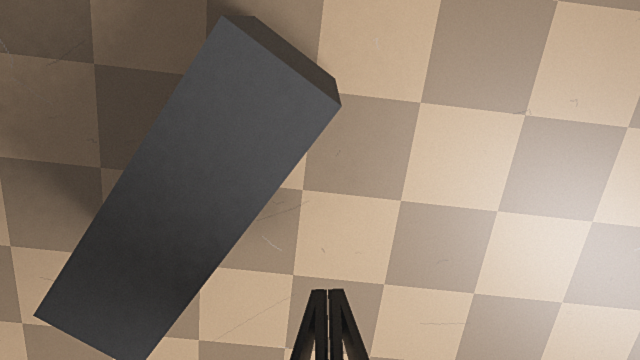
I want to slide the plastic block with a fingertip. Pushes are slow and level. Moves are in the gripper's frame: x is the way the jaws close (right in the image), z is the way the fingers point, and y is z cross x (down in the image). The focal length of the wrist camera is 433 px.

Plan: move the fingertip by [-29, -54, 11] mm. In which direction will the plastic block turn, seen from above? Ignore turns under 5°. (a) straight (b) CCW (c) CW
b
